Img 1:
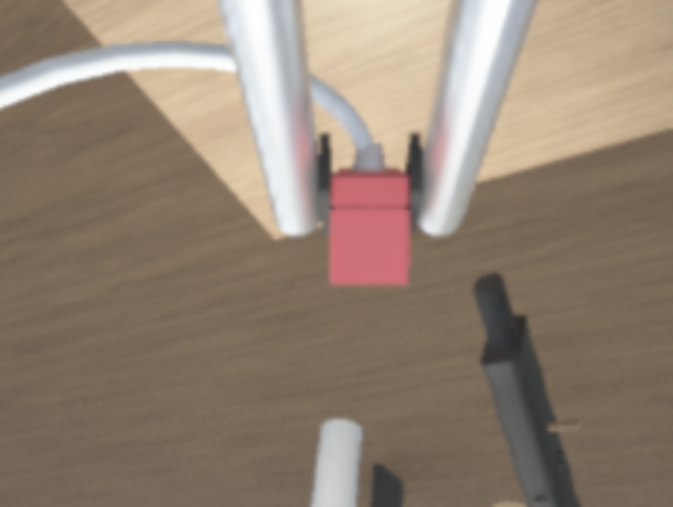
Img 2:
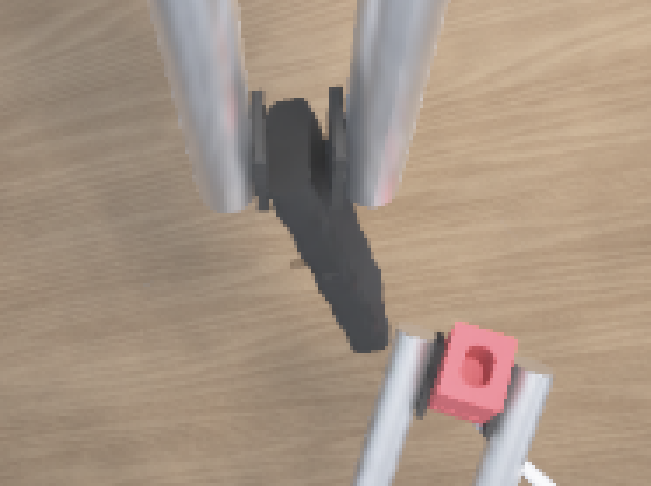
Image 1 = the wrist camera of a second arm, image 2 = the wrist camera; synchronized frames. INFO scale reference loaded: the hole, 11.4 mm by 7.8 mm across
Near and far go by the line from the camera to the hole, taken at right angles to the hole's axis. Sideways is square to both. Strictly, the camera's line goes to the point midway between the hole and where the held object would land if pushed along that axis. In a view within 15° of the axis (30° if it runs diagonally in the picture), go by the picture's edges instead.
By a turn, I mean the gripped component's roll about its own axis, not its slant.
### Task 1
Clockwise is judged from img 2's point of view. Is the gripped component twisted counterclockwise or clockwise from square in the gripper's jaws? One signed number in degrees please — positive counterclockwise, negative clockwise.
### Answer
-2
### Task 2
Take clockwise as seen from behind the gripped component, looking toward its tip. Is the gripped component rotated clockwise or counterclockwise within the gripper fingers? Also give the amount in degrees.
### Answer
2° clockwise
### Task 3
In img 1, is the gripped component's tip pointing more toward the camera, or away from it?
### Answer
Toward
